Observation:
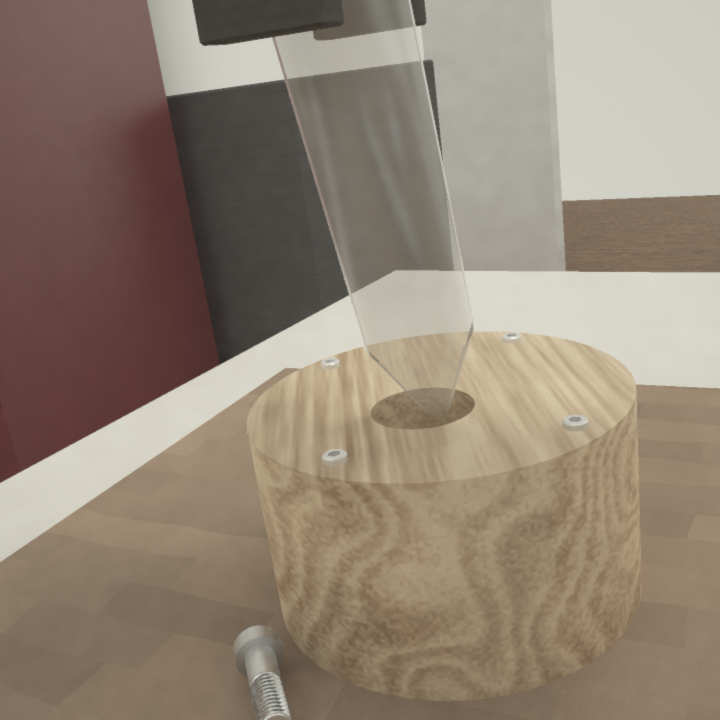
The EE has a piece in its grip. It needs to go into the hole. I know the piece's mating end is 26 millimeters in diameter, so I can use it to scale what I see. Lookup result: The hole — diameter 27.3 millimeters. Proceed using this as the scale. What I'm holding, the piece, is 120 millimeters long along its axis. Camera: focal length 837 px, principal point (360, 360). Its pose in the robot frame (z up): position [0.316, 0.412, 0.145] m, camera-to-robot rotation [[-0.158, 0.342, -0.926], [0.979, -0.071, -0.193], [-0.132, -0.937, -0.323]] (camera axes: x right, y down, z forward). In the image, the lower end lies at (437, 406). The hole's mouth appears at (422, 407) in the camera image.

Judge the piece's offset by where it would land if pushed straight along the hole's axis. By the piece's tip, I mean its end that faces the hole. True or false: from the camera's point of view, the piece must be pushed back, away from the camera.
True
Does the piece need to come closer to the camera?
No.
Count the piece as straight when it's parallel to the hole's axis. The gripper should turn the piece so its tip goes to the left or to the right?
So the tip goes to the left.
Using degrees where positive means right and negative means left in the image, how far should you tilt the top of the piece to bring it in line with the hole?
6°
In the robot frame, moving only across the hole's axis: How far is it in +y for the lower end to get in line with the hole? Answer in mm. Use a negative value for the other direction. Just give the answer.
-4.8
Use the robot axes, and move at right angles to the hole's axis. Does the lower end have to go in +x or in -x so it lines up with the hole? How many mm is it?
-x, 8.2 mm
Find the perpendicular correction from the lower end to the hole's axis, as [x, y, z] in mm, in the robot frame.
[-8.2, -4.8, 0.0]
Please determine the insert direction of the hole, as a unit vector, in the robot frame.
[0.00, 0.00, -1.00]
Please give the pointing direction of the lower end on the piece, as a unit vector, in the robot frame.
[-0.32, 0.06, -0.95]
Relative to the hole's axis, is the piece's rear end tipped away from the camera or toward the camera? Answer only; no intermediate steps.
Toward
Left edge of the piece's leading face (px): (424, 408)
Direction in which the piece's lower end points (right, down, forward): [0.24, 0.77, 0.59]
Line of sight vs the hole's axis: 67°
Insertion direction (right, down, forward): [0.13, 0.94, 0.32]
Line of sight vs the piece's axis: 50°
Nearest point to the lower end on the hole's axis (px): (420, 395)
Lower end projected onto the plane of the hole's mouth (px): (438, 419)
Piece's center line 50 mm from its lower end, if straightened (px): (414, 206)
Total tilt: 19°
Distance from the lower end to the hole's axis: 9.5 mm
